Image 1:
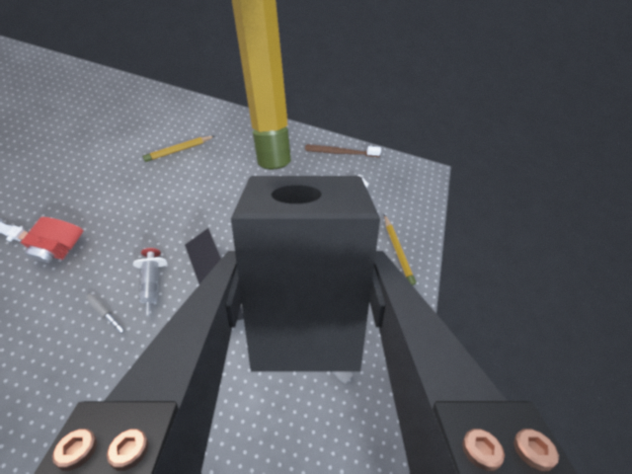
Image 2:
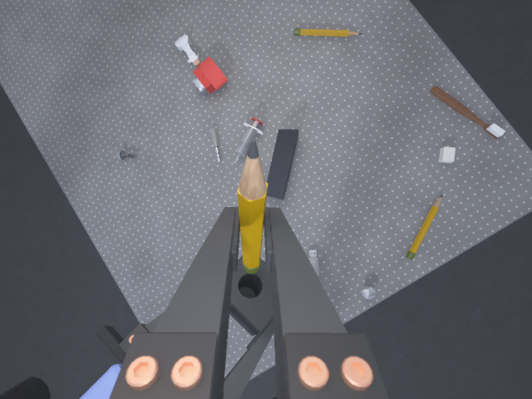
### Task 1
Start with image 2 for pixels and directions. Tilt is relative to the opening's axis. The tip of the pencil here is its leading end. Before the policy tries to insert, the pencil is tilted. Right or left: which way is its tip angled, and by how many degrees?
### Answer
Right, 5 degrees
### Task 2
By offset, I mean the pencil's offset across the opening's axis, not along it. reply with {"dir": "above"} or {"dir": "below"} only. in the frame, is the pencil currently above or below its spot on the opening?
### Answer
{"dir": "above"}
